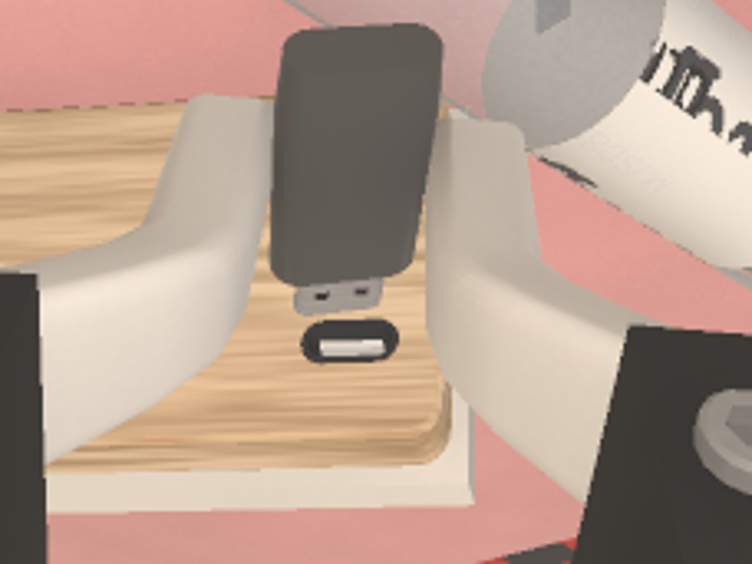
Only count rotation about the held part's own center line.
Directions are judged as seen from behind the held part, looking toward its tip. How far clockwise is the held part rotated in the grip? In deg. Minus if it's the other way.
-13

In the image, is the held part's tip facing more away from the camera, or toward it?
Away

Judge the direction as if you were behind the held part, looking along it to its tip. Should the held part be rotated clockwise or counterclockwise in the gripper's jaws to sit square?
Clockwise
